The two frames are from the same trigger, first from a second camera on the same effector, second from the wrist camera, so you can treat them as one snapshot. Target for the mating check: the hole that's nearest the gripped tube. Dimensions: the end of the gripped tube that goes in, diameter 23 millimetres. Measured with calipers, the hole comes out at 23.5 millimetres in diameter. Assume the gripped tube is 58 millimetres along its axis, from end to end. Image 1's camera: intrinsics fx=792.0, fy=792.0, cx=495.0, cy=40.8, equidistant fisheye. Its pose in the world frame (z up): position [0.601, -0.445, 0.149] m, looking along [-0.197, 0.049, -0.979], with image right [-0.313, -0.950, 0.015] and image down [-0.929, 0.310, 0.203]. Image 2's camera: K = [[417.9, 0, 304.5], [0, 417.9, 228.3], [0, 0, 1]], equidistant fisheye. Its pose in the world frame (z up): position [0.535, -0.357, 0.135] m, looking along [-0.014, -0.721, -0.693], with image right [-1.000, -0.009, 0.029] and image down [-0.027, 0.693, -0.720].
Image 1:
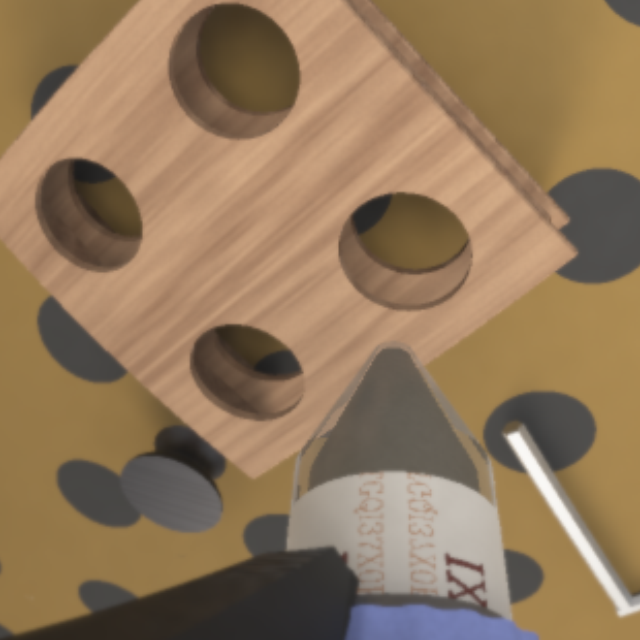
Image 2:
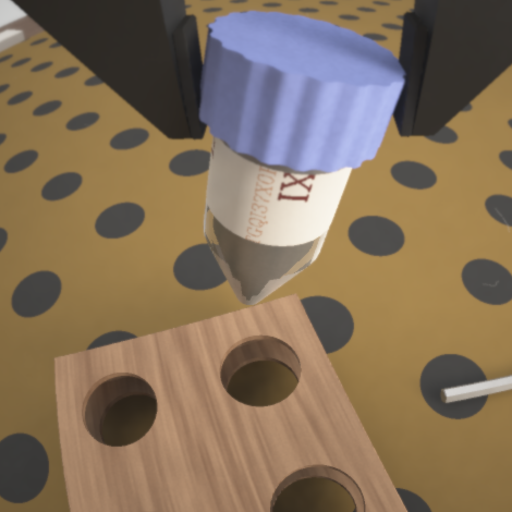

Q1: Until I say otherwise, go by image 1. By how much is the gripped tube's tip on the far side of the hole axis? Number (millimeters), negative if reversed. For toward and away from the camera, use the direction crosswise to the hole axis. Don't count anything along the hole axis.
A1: -1.6

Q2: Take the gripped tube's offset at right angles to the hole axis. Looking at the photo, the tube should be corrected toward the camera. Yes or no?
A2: No

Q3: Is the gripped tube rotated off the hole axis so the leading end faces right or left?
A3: Left

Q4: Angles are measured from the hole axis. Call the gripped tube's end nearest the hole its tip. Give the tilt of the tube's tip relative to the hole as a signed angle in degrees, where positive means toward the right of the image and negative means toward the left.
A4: -7°

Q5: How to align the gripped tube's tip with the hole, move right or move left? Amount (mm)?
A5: Left, 1.2 mm

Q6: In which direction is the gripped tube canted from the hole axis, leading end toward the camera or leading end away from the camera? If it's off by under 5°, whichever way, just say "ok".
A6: Toward
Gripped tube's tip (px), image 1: [393, 355]
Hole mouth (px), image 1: [404, 253]
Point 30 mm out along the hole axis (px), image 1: [386, 349]
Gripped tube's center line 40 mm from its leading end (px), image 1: [396, 621]
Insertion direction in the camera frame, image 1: [-0.02, -0.20, 0.98]
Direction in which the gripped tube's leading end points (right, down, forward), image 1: [-0.10, -0.38, 0.92]
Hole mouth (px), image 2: [260, 369]
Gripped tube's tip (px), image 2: [248, 294]
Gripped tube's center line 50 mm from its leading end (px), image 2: [298, 89]
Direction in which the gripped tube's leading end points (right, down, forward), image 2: [-0.23, 0.71, 0.66]
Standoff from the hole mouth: 33.6 mm
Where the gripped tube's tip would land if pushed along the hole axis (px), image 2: [257, 363]
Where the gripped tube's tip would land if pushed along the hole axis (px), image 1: [413, 247]
